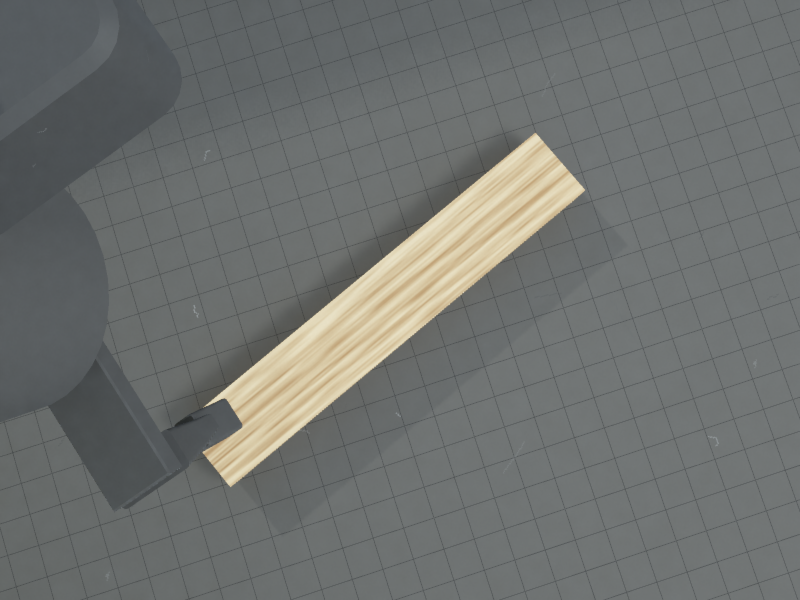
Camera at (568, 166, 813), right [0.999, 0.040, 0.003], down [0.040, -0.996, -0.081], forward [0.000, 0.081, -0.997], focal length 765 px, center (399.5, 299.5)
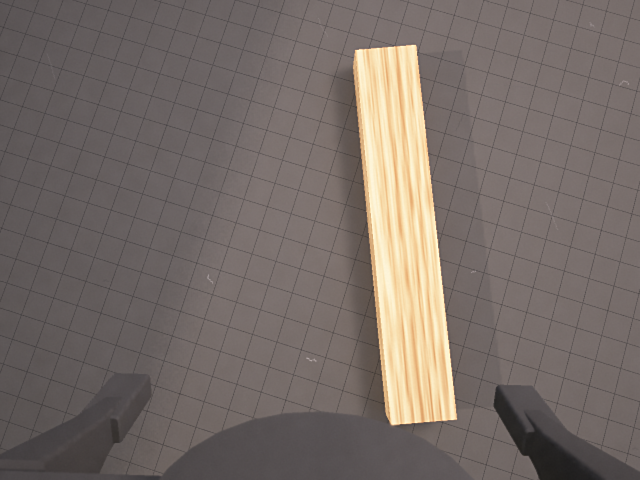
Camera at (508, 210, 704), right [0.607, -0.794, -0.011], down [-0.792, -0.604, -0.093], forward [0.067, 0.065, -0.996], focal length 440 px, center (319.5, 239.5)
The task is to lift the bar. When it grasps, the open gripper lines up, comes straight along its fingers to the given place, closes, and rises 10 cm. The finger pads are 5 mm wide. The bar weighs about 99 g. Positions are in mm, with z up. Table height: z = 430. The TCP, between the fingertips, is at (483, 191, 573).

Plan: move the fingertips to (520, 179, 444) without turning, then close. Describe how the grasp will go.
It's held firmly, and lifts cleanly.

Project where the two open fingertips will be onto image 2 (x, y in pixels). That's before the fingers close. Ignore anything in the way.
(294, 295) and (463, 300)

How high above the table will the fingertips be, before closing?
14 mm

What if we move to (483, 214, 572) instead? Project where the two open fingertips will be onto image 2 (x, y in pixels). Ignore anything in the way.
(93, 337) and (429, 346)

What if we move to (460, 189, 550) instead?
(141, 426) and (434, 436)

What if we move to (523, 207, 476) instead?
(250, 260) and (442, 265)
